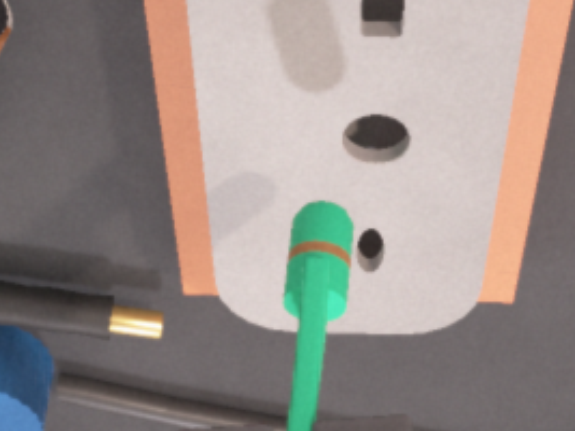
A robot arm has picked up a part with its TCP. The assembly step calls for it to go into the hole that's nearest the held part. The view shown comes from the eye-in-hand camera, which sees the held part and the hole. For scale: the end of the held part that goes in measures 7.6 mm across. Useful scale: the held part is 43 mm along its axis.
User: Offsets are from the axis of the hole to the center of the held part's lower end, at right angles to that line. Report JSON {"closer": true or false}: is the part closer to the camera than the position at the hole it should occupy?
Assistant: {"closer": true}

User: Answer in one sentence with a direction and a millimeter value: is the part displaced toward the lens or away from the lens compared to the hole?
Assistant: It is displaced 0.6 mm toward the lens.

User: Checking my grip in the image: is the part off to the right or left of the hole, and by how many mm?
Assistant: Left, 6.2 mm

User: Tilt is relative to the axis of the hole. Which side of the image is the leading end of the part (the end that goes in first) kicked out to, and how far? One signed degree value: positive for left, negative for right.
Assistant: -3°

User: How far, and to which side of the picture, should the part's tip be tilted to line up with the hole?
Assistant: 3° to the left

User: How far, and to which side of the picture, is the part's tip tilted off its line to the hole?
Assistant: 3° to the right

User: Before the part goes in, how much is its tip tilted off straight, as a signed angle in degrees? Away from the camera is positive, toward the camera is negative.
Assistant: -4°
